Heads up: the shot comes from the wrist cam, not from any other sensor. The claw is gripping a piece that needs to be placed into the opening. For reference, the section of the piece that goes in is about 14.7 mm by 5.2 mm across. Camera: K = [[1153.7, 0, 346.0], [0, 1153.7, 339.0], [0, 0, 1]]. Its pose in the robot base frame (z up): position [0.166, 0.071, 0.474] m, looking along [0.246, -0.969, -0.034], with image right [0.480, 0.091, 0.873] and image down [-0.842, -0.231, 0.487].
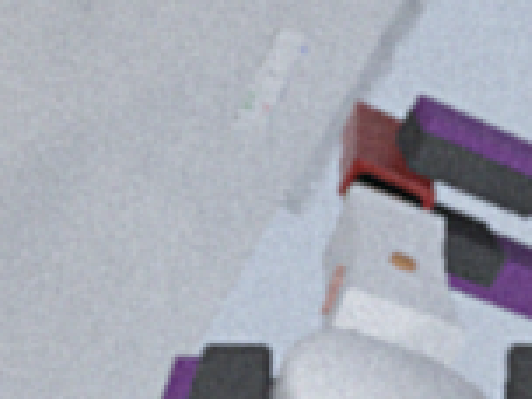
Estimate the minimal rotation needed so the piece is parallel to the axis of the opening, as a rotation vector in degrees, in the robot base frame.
[0, 0, 0]
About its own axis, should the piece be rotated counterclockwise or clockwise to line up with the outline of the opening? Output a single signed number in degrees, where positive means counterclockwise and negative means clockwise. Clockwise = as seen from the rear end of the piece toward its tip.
-4
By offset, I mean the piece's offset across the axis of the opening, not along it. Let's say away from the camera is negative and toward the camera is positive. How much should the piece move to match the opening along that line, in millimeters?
-1 mm
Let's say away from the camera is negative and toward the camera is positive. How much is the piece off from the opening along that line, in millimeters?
+1 mm
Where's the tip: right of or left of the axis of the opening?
left
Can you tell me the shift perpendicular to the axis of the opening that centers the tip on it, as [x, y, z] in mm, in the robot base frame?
[-0.1, -0.6, 1.8]
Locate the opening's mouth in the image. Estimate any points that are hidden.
[387, 194]
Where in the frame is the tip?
[381, 205]
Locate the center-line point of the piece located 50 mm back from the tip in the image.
[385, 313]
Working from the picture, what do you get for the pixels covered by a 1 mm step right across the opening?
5.2
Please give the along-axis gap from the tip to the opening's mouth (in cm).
1.1 cm
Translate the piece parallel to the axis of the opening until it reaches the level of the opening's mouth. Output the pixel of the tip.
[380, 188]
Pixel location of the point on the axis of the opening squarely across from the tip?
[388, 212]
